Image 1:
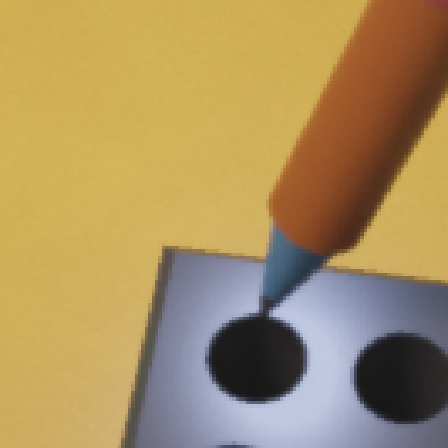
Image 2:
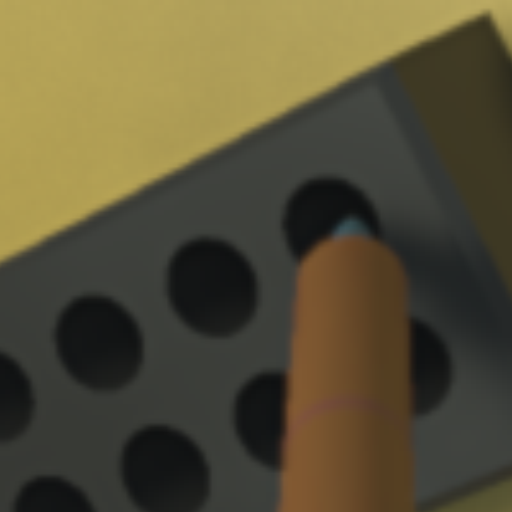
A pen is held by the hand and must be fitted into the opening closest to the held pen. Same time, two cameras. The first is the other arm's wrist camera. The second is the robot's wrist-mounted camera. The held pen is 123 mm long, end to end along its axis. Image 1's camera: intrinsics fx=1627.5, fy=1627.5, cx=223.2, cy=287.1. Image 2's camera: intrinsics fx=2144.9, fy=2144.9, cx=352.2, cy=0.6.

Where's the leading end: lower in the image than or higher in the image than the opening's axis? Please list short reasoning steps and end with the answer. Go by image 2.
Leading end at (353, 219), opening at (331, 228)
Gap along the axis ≈ 2.6 mm
Pushed straight in, it lands at (363, 212)
Its miss has a component of 19.0 px toward the top of the picture
Scale that way ≈ 9.93 px/mm
Offset = 19.0 / 9.93 = 1.9 mm
Answer: higher

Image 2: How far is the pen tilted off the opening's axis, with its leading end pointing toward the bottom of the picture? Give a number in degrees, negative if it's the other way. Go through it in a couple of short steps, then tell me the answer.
Leading end at (353, 219)
50 mm back along its center line: (348, 487)
If it were straight, that would be at (102, 378)
The difference has a component of 94.0 px toward the bottom of the picture
At about 12.81 px/mm, that's 94.0 / 12.81 = 7.3 mm
Its back end leans asin(7.3 / 50) = 8° that way, so its leading end points toward the top of the picture
Answer: -8

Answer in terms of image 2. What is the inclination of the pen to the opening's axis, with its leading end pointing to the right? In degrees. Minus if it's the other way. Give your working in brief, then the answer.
Leading end at (353, 219)
50 mm back along its center line: (348, 487)
If it were straight, that would be at (102, 378)
The difference has a component of 224.3 px to the right
At about 12.25 px/mm, that's 224.3 / 12.25 = 18.3 mm
Its back end leans asin(18.3 / 50) = 21° that way, so its leading end points to the left
Answer: -21
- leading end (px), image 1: (262, 313)
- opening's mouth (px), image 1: (257, 358)
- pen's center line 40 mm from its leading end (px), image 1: (422, 22)
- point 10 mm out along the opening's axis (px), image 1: (256, 310)
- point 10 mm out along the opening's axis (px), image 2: (290, 254)
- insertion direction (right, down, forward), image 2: [0.38, -0.15, 0.91]
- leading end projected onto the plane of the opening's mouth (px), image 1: (262, 325)

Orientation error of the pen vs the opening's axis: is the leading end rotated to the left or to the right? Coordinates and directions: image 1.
left
